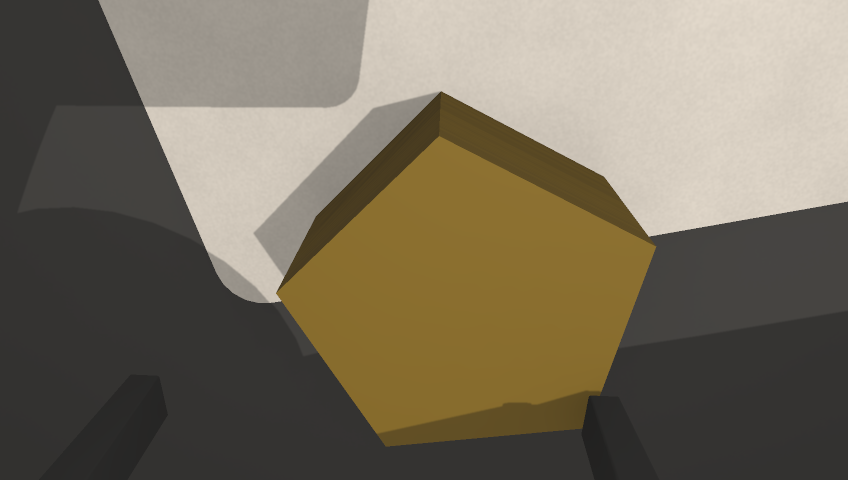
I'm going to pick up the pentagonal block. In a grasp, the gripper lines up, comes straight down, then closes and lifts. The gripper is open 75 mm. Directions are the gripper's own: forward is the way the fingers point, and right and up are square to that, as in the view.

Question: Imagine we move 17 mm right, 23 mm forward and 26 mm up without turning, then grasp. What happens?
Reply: It's held firmly, and lifts cleanly.

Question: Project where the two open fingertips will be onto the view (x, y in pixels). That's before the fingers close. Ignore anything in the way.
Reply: (280, 215) and (667, 230)

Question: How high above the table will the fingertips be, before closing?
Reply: 10 mm
